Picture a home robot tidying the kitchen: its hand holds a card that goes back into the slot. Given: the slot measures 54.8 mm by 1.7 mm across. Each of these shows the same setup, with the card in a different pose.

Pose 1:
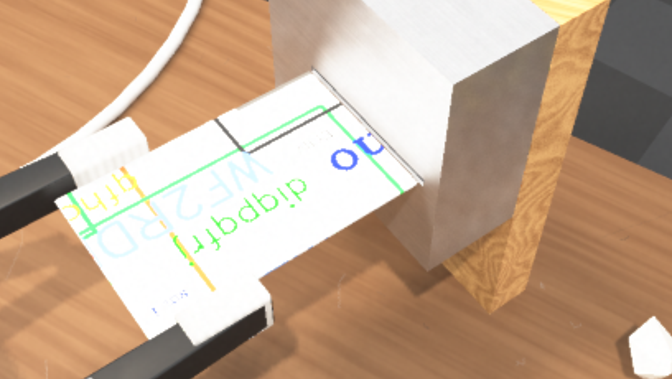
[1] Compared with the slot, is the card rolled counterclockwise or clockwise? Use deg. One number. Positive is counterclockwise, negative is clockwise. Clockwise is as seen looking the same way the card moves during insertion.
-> 0
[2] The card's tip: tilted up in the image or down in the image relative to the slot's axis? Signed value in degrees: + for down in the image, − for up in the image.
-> 0
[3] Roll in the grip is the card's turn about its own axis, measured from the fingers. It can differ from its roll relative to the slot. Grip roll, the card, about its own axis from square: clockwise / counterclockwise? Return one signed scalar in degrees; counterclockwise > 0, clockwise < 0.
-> 0
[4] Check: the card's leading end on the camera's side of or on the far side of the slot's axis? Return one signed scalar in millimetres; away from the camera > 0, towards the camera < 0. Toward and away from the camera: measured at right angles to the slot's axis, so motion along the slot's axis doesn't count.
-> 0
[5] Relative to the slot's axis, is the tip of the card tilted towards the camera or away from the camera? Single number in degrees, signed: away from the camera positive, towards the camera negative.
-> 0
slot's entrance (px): (365, 123)

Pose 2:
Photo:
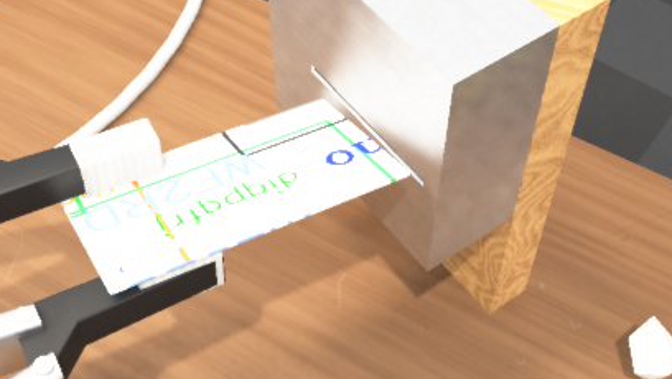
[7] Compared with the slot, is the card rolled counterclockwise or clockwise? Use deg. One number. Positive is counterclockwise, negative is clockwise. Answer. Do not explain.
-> 19
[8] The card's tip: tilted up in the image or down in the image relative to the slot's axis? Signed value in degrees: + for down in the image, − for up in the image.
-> 8
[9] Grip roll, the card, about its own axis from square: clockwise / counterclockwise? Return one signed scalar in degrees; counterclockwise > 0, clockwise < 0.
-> 19
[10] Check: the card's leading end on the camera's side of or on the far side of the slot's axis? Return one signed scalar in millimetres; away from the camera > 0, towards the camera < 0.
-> -2
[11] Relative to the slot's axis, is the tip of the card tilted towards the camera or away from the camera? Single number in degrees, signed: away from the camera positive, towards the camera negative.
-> -1
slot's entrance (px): (365, 123)

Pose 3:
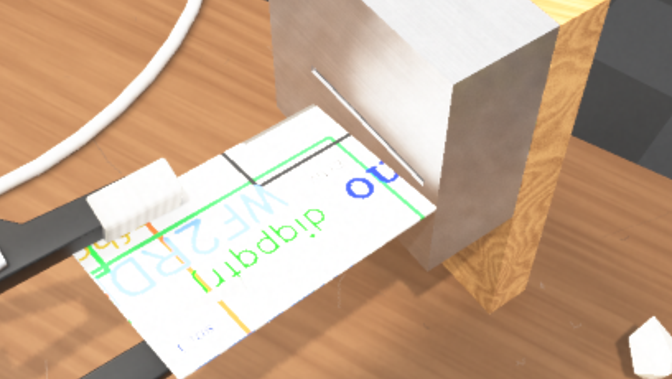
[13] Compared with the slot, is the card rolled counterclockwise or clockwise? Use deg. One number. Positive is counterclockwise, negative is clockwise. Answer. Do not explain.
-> 3
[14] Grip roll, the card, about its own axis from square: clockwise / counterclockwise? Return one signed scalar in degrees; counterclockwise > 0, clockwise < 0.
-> 24
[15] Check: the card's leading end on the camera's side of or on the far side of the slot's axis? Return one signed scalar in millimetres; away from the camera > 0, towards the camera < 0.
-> -4
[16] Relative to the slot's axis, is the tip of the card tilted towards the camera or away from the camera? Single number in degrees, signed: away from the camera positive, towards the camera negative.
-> 7
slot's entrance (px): (365, 123)

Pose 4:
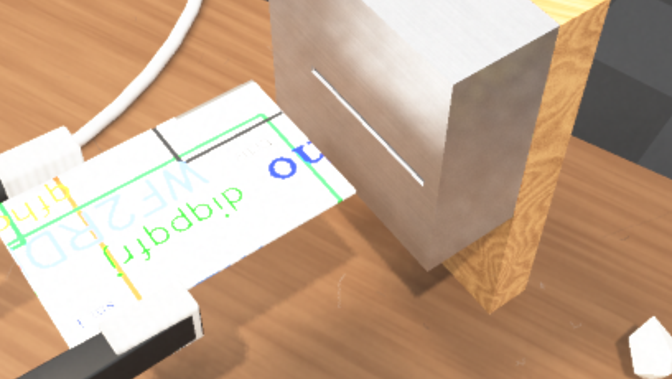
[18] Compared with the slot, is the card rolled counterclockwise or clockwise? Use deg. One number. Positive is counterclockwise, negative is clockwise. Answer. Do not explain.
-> 2
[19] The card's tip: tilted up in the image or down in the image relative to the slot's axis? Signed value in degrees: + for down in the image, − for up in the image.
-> 0
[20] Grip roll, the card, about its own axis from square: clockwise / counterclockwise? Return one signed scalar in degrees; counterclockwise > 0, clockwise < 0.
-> 0
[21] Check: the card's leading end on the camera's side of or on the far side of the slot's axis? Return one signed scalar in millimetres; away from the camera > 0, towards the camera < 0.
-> 2
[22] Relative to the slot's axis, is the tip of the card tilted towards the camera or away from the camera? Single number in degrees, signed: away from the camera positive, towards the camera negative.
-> 0
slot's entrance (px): (365, 123)

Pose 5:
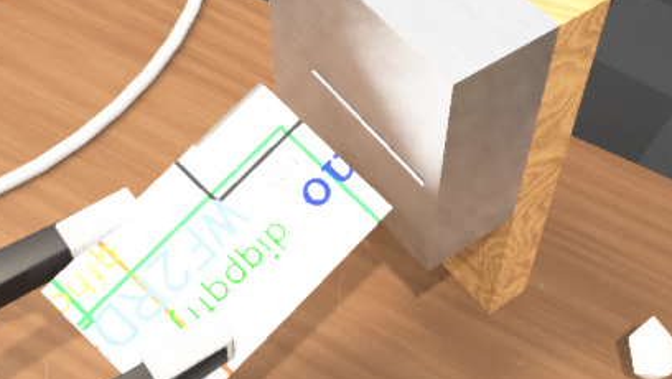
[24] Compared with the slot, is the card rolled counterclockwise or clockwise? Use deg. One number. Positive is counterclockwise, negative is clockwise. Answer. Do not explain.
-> -21
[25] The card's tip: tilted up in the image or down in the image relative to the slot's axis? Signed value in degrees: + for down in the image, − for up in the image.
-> -16
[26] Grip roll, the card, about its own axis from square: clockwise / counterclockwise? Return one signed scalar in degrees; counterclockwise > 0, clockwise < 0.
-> -17
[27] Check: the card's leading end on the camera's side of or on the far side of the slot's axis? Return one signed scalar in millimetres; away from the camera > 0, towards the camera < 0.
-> 0
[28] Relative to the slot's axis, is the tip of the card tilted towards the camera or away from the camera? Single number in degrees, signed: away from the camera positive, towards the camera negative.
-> -10
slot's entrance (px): (365, 123)

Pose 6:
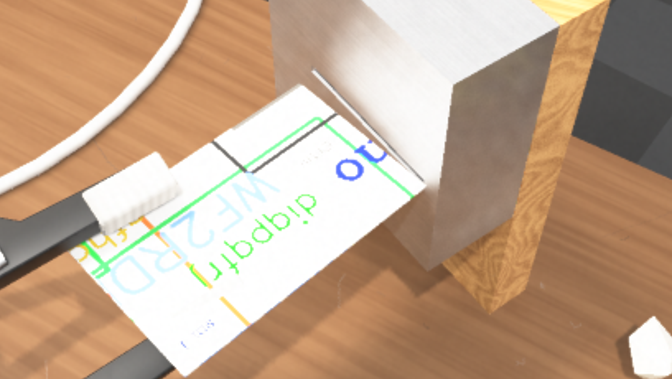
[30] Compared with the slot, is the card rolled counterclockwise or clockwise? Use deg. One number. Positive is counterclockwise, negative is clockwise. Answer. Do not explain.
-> 0
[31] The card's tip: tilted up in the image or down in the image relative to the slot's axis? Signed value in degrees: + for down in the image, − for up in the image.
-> -6
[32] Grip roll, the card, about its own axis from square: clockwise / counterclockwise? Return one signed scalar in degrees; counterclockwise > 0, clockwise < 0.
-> 23
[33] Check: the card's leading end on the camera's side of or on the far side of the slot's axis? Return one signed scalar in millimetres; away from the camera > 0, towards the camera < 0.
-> -1
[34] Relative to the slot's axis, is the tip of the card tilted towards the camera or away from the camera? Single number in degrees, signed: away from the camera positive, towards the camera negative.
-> 4
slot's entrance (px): (365, 123)

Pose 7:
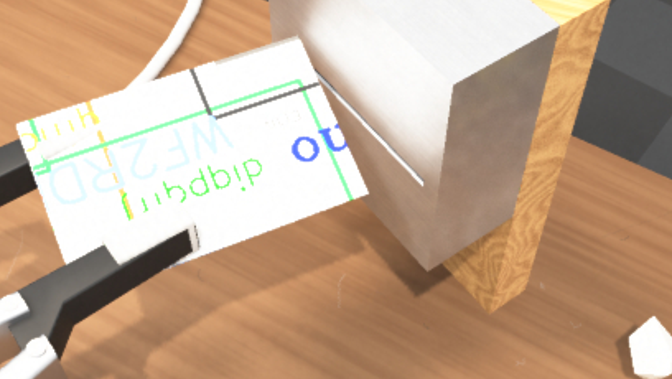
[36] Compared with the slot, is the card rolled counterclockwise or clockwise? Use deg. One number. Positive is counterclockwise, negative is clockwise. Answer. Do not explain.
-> -20
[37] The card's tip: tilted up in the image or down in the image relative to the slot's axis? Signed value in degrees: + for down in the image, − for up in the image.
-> 9
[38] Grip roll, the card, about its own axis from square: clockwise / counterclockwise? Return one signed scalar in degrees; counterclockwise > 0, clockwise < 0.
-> -20
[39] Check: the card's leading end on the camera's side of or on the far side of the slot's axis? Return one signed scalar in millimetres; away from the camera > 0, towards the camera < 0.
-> 3
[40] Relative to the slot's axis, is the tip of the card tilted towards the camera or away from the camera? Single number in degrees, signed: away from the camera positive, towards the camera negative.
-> -7
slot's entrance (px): (365, 123)

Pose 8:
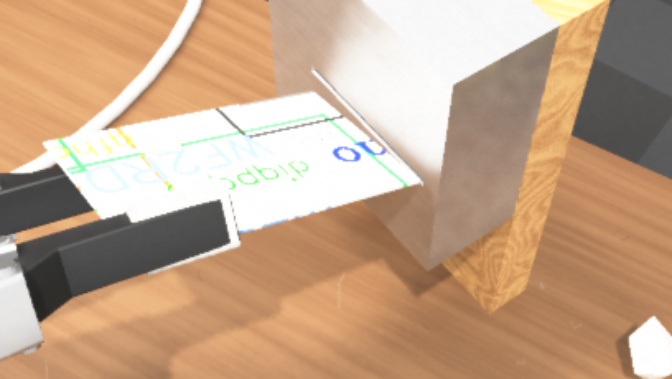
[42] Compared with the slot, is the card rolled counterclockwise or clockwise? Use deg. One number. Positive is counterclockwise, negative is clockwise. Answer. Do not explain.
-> 11
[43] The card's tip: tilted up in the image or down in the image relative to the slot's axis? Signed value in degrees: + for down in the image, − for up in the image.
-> 13
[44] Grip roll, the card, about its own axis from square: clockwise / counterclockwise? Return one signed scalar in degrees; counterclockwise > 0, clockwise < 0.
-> -19
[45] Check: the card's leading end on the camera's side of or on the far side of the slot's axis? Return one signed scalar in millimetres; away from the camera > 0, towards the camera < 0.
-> -2
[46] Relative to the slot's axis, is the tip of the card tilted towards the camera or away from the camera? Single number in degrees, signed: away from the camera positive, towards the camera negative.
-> 14
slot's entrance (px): (365, 123)
